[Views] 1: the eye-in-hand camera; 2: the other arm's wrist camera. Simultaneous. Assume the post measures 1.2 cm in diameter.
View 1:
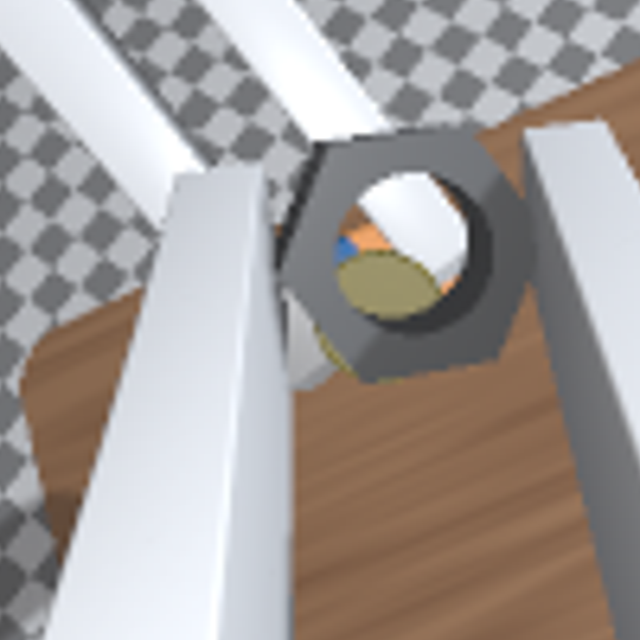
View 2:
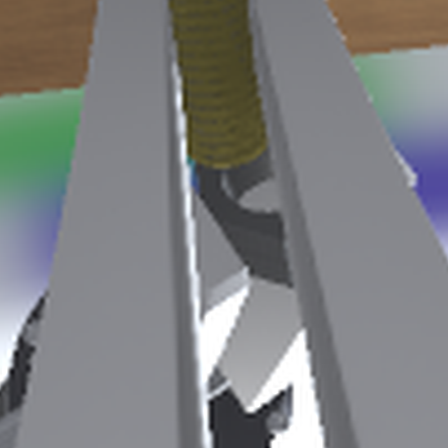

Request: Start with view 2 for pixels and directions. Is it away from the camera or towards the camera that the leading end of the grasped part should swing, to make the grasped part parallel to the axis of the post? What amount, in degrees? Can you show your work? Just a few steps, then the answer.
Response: Leading end at [270, 169]
10 mm back along its center line: [280, 215]
If it were straight, that would be at [276, 227]
The difference has a component of 10.3 px away from the camera
At about 5.24 px/mm, that's 10.3 / 5.24 = 2.0 mm
Its rear end leans asin(2.0 / 10) = 12° that way, so its leading end points towards the camera
Final answer: away, 12°

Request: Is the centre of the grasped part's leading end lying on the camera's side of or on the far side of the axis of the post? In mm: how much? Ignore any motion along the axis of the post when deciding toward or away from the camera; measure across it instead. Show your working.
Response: Leading end at [270, 169], post at [227, 140]
Gap along the axis ≈ 2.2 mm
Pushed straight on, it lands at [269, 156]
Its miss has a component of 20.5 px towards the camera
Scale that way ≈ 4.93 px/mm
Offset = 20.5 / 4.93 = 4.2 mm
Final answer: camera's side, 4.2 mm

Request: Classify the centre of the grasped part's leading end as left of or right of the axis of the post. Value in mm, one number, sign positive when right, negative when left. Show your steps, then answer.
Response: Leading end at [270, 169], post at [227, 140]
Gap along the axis ≈ 2.2 mm
Pushed straight on, it lands at [269, 156]
Its miss has a component of 39.8 px right
Scale that way ≈ 7.75 px/mm
Offset = 39.8 / 7.75 = 5.1 mm
Final answer: +5.1
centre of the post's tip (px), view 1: [379, 316]
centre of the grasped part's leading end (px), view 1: [393, 242]
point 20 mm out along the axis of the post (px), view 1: [374, 327]
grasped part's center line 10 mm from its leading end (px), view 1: [414, 254]
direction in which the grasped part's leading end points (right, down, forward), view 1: [-0.20, -0.06, 0.98]
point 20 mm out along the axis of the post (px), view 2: [241, 252]
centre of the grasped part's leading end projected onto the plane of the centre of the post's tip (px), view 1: [393, 242]
